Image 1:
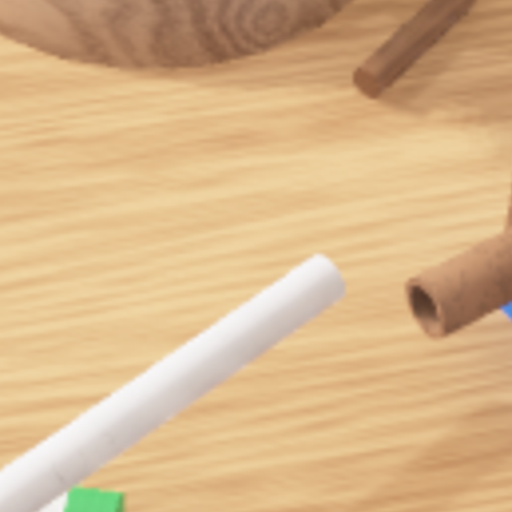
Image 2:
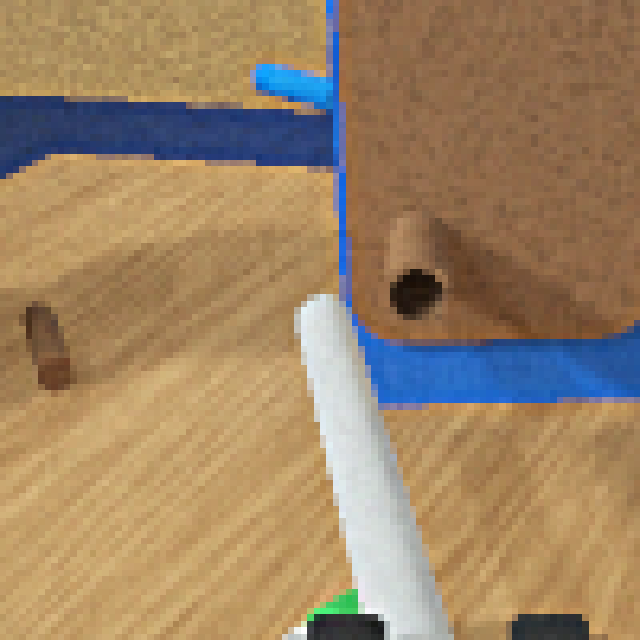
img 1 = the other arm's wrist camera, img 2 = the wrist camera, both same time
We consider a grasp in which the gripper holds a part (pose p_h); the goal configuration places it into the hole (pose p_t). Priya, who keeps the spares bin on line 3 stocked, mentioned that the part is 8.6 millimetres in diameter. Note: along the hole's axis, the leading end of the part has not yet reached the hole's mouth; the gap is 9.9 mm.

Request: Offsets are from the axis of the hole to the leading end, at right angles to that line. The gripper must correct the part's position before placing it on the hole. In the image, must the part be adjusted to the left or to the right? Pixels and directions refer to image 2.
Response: To the right
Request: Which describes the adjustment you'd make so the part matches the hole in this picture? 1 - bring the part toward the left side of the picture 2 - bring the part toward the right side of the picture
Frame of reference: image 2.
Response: 2
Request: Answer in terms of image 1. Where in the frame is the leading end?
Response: (328, 277)
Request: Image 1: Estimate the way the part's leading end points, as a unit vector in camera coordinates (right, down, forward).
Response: [0.73, -0.56, 0.40]
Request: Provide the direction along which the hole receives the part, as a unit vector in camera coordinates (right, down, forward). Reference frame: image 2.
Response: [0.00, -0.40, 0.92]
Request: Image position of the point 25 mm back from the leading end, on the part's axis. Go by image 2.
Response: (339, 380)
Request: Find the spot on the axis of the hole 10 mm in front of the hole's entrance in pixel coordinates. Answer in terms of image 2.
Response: (416, 317)
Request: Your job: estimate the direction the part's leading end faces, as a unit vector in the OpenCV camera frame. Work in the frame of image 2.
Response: [-0.16, -0.38, 0.91]
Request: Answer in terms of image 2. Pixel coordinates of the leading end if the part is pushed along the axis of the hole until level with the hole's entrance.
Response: (328, 299)
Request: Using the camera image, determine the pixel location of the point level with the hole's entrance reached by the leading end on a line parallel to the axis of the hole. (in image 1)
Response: (376, 254)
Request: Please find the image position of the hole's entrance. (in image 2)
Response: (417, 295)
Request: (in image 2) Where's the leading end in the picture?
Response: (323, 321)
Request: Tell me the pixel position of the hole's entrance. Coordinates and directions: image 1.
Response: (424, 309)
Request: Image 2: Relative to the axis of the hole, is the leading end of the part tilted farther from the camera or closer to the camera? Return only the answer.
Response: farther
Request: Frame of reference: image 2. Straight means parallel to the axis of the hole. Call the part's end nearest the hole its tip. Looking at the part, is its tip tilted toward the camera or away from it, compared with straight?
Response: away
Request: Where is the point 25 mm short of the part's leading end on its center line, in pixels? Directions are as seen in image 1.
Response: (219, 353)
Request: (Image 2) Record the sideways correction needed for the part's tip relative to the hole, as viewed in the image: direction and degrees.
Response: Right, 9°
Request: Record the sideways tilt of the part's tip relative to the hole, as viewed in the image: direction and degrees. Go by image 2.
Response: Left, 9°
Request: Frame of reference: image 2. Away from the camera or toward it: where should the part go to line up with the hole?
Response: Toward it
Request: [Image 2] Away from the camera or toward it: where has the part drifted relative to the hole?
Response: Away from it
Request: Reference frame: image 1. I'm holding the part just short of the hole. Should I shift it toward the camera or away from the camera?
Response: I should shift it toward the camera.
